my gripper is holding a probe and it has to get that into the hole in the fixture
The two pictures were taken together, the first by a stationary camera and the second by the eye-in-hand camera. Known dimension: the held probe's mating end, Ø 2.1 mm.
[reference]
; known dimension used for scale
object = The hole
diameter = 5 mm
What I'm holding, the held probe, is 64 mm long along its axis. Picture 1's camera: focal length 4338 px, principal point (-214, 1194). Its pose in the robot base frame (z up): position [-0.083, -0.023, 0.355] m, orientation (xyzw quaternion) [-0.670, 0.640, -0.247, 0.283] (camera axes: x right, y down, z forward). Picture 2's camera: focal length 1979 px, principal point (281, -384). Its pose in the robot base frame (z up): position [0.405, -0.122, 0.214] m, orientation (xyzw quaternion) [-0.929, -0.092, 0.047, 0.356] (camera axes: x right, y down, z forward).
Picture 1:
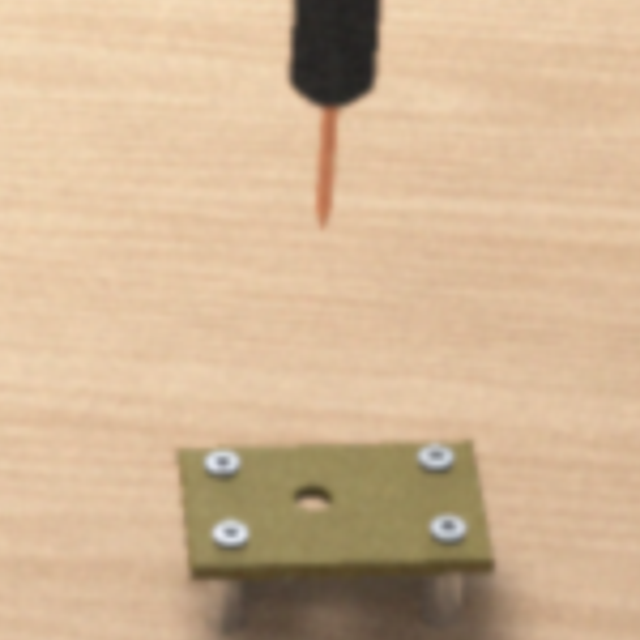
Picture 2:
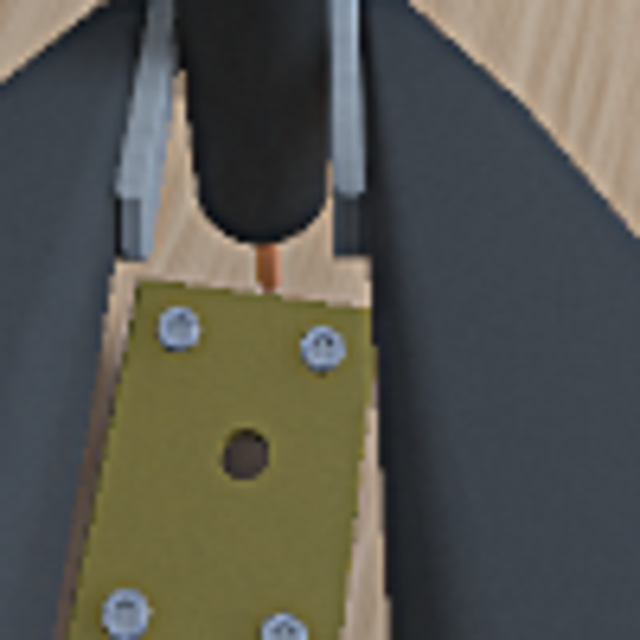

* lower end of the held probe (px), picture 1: (322, 229)
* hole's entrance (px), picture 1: (313, 497)
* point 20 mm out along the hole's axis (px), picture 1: (321, 370)
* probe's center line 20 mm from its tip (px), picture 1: (331, 89)
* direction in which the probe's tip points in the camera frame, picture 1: [0.03, 0.69, 0.72]
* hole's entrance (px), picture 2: (244, 454)
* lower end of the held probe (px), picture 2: (270, 293)
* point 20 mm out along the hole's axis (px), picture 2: (236, 378)
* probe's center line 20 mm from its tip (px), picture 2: (263, 188)
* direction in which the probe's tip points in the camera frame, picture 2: [0.02, 0.67, 0.74]
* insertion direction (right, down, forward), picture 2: [0.02, 0.67, 0.74]
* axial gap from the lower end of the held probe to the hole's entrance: 39 mm
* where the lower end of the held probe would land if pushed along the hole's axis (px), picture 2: (280, 452)
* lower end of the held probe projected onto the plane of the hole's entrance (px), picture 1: (305, 480)
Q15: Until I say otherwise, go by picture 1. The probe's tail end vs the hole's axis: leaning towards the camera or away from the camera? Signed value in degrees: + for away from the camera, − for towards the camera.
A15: 0
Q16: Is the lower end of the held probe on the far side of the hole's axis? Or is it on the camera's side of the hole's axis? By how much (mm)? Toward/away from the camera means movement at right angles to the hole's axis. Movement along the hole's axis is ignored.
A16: 3 mm to the far side
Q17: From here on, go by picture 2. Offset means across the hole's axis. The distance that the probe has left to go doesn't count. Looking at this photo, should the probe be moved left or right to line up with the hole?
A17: It should be moved left.
